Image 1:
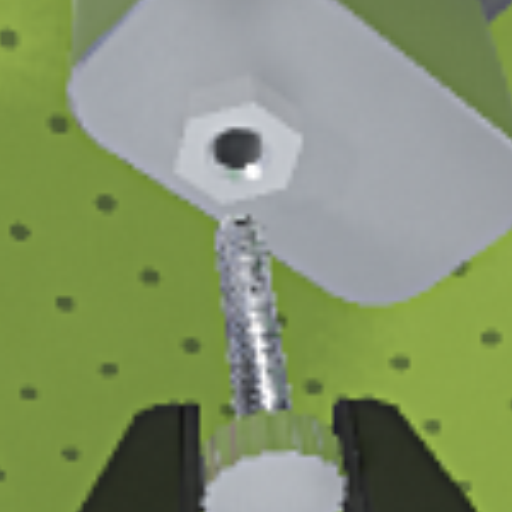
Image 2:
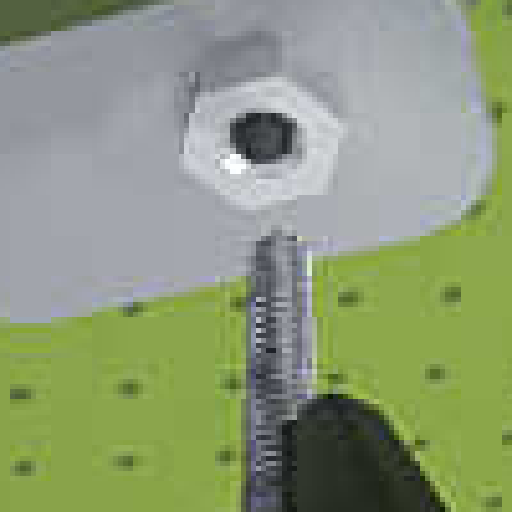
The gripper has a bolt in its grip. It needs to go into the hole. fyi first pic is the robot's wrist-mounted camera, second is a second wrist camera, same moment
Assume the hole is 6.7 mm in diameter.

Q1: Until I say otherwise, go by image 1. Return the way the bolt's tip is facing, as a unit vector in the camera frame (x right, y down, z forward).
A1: [-0.10, -0.63, 0.77]

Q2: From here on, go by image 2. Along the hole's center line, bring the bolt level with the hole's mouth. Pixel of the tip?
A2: [278, 146]

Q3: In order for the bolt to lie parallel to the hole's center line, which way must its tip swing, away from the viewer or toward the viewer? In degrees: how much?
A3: 3° away

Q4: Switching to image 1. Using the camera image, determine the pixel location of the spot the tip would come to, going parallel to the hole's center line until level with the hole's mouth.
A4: [232, 146]

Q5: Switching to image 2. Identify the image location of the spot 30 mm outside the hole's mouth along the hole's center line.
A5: [261, 363]

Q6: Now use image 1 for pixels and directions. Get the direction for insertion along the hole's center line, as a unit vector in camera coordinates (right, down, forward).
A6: [-0.06, -0.64, 0.76]

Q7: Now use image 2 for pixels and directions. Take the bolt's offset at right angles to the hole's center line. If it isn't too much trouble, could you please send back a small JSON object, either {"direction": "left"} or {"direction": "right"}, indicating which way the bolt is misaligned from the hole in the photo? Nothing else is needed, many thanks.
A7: {"direction": "right"}

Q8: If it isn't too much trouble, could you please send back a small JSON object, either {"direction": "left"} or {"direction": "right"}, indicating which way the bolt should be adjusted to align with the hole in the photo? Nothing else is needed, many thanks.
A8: {"direction": "left"}

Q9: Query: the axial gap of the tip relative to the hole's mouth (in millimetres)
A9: 15.9

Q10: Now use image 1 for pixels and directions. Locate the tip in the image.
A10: [238, 231]

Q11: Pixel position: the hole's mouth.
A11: [238, 154]

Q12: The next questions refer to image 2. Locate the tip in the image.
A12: [279, 252]

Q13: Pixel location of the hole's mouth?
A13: [262, 145]

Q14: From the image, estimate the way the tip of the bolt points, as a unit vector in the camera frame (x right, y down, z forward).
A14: [0.01, -0.70, 0.71]

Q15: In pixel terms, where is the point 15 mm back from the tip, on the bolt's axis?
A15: [279, 378]

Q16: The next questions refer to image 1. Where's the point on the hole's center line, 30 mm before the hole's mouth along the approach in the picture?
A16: [251, 327]

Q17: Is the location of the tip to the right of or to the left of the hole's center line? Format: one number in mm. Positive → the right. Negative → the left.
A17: -0.6
